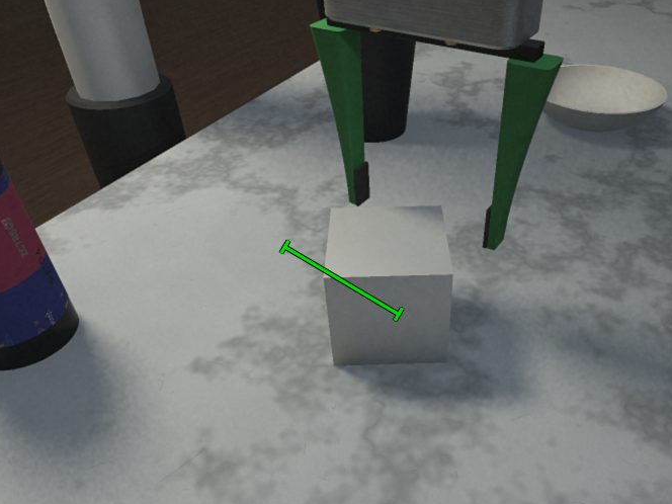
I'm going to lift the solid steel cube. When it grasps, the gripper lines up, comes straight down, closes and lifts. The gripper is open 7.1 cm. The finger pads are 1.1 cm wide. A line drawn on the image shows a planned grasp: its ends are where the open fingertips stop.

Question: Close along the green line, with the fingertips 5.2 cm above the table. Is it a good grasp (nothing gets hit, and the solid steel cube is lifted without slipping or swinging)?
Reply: No
